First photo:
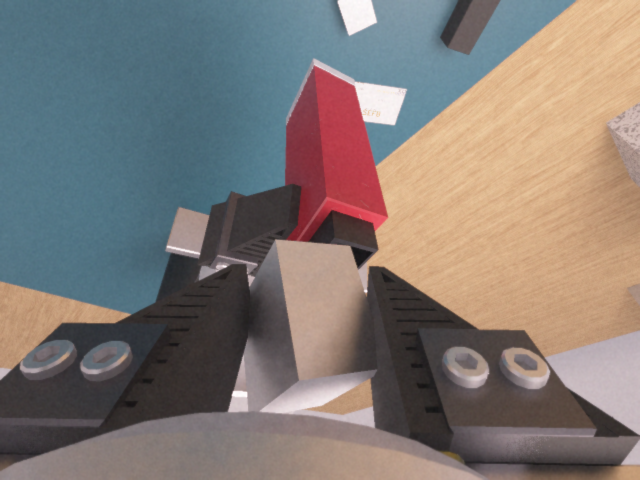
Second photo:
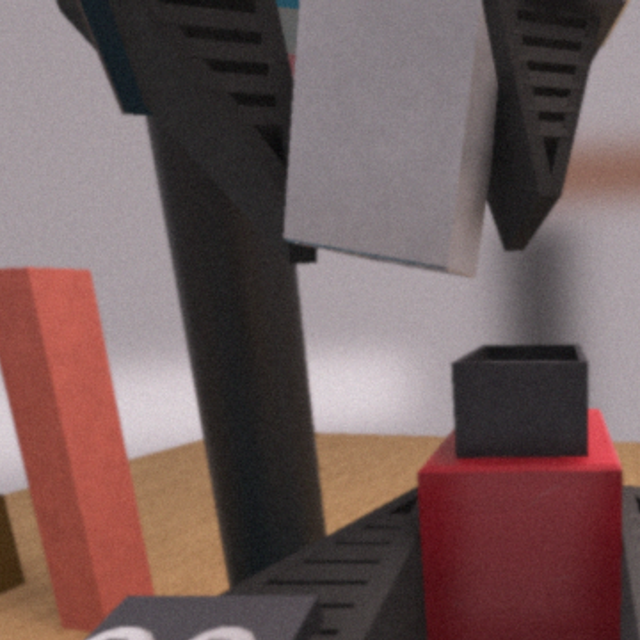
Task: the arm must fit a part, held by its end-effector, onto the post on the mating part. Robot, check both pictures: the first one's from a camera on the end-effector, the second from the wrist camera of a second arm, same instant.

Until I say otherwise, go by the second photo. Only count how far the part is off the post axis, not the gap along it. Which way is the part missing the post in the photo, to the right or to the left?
It's missing it to the left.
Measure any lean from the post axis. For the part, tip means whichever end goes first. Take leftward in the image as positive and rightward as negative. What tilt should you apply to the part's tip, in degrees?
-10°
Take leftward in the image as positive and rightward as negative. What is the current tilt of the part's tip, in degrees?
10°
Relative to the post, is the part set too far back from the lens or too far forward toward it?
Too far back from the lens, 11.3 mm.
